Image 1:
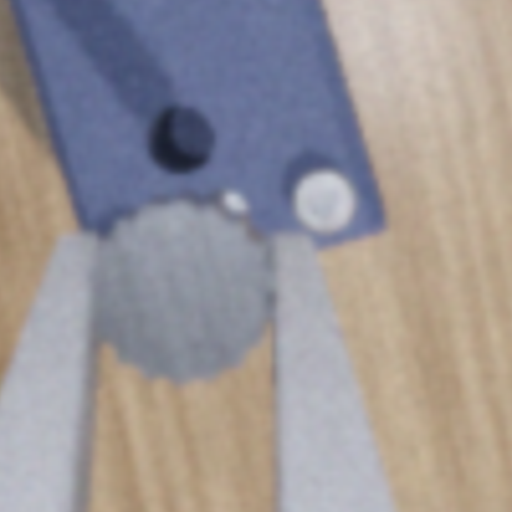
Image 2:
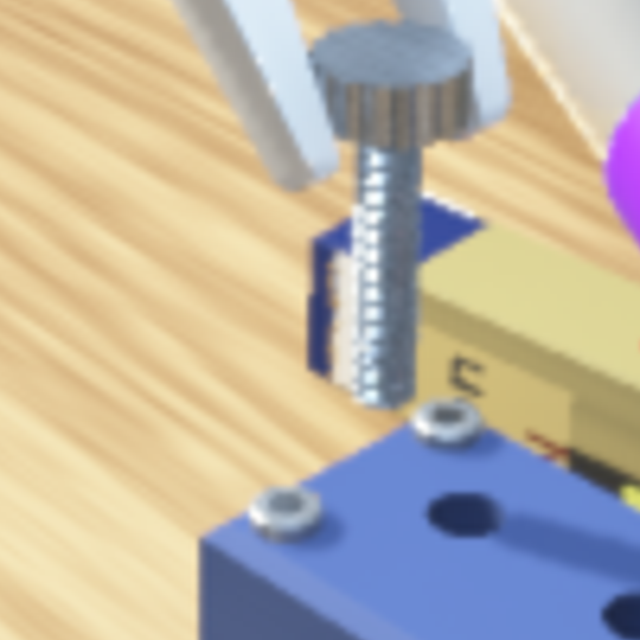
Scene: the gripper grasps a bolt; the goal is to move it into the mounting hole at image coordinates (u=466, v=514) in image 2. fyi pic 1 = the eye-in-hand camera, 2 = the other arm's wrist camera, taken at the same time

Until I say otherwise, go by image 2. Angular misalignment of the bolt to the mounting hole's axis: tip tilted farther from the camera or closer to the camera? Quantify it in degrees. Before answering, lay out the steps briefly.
If it were straight, the bolt would be seen about 57° from end-on
It's seen about 59° from end-on
Its rear end leans 59 - 57 = 2° farther from the camera, so its tip points closer to the camera
Answer: Closer, 2°
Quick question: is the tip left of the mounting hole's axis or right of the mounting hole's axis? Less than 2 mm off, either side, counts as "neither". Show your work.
Tip at (384, 394), mounting hole at (466, 514)
Gap along the axis ≈ 10.5 mm
Pushed straight in, it lands at (379, 490)
Its miss has a component of 88.7 px left
Scale that way ≈ 10.81 px/mm
Offset = 88.7 / 10.81 = 8.2 mm
Answer: Left
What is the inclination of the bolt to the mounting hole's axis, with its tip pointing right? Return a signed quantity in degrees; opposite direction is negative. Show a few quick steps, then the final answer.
Tip at (384, 394)
30 mm back along its center line: (390, 97)
If it were straight, that would be at (399, 101)
The difference has a component of 9.1 px left
At about 11.55 px/mm, that's 9.1 / 11.55 = 0.8 mm
Its rear end leans asin(0.8 / 30) = 2° that way, so its tip points right
Answer: 2
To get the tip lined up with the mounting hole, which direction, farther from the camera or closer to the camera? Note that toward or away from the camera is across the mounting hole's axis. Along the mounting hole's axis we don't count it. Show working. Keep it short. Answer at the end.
Tip at (384, 394), mounting hole at (466, 514)
Gap along the axis ≈ 10.5 mm
Pushed straight in, it lands at (379, 490)
Its miss has a component of 19.5 px farther from the camera
Scale that way ≈ 6.26 px/mm
Offset = 19.5 / 6.26 = 3.1 mm
Answer: Closer
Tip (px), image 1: (220, 218)
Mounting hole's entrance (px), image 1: (180, 140)
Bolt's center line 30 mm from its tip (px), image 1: (186, 283)
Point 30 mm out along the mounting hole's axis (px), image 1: (134, 168)
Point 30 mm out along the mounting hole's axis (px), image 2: (486, 229)
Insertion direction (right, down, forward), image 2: [-0.06, 0.90, 0.43]
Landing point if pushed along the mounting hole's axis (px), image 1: (230, 205)
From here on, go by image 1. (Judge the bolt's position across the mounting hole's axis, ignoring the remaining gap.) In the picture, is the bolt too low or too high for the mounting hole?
It's too low in the picture.
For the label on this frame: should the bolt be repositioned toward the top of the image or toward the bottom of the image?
Top
